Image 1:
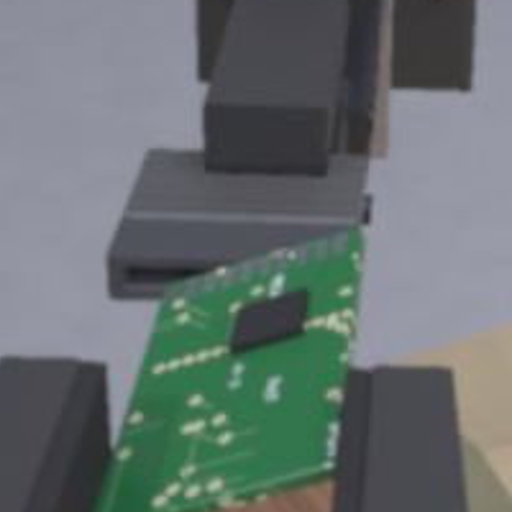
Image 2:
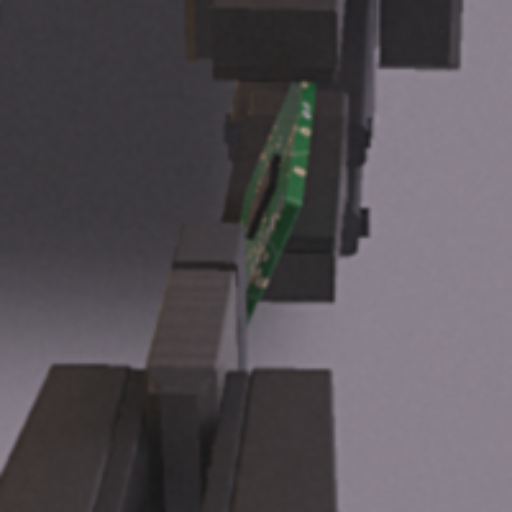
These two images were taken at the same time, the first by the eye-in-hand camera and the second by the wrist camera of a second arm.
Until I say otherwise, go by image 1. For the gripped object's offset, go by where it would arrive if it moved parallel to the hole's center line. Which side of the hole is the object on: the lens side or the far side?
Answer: the lens side

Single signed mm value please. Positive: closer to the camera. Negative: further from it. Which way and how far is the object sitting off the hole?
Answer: 4.3

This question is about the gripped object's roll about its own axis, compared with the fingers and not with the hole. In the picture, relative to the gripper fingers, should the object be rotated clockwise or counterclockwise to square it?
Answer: It should be rotated clockwise.

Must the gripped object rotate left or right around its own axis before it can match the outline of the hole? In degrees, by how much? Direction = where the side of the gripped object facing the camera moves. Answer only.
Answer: Right, 21.0°
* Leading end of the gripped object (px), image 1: [265, 261]
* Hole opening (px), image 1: [230, 281]
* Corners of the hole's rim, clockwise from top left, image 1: [125, 270], [334, 276], [334, 292], [126, 286]
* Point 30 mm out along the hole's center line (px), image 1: [181, 479]
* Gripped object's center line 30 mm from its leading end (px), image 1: [223, 459]
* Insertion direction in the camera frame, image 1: [-0.04, -0.39, 0.92]
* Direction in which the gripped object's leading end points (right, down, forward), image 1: [-0.04, -0.39, 0.92]
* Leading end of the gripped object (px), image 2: [255, 290]
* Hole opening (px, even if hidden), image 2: [216, 333]
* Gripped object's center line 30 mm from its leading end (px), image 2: [278, 145]
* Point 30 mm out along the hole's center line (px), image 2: [246, 180]
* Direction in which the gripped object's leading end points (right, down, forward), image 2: [0.00, 0.40, -0.92]
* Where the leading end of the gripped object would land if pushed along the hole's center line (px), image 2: [253, 300]
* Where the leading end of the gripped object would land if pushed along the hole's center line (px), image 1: [267, 252]
